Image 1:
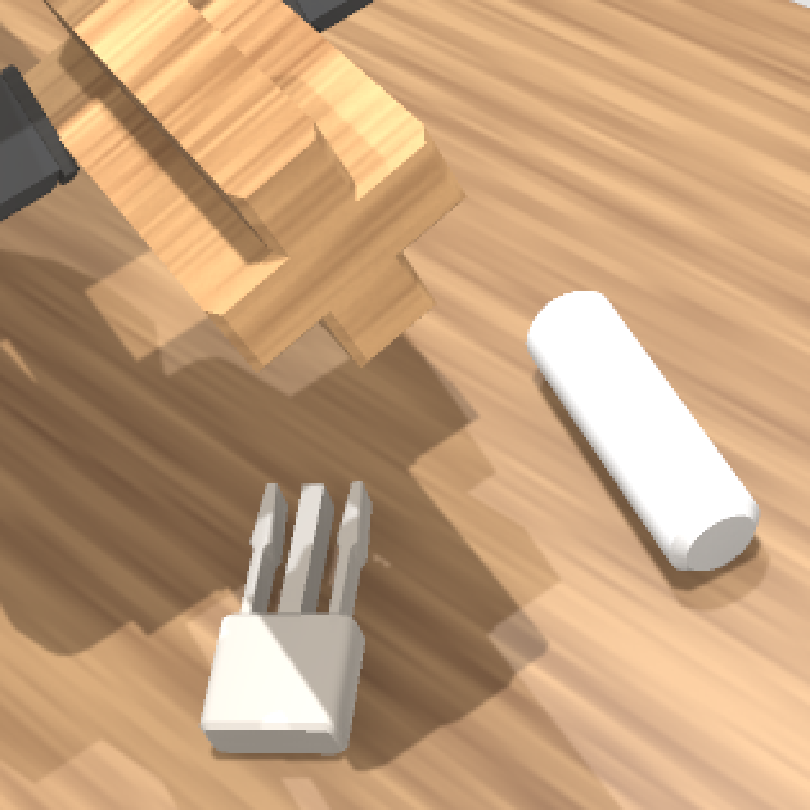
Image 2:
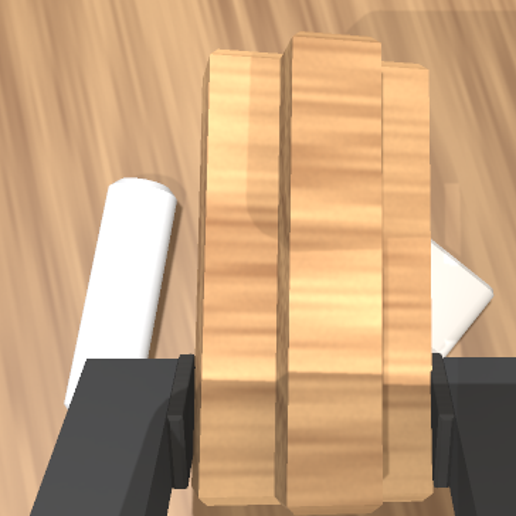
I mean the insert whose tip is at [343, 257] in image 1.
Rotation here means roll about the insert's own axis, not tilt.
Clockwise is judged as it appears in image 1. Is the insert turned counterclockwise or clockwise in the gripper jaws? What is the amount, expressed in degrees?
counterclockwise, 11 deg

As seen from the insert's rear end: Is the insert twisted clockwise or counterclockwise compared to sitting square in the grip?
clockwise

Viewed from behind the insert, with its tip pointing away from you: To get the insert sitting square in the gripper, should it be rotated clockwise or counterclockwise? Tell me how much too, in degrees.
counterclockwise, 11 deg
